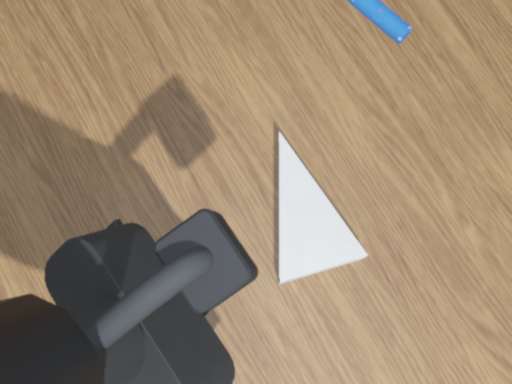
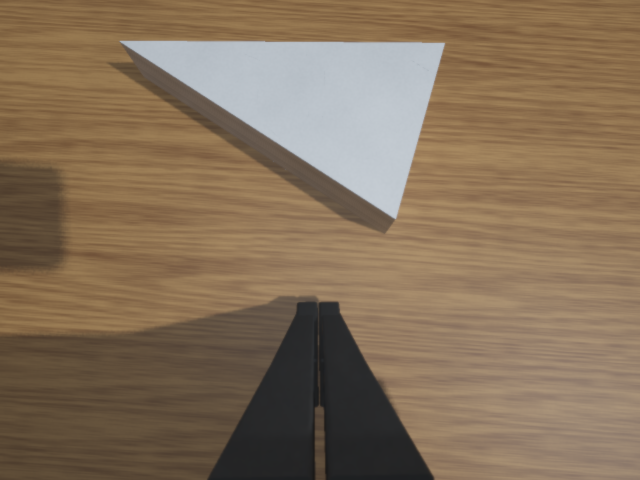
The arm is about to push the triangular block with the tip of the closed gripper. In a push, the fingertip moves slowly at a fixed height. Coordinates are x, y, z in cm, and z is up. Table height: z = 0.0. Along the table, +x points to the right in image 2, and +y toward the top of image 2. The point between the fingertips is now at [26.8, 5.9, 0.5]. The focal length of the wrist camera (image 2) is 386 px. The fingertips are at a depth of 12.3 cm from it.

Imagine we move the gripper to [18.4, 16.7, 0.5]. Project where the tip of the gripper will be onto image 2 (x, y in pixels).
[96, 30]

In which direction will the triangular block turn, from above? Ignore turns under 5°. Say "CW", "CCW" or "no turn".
no turn
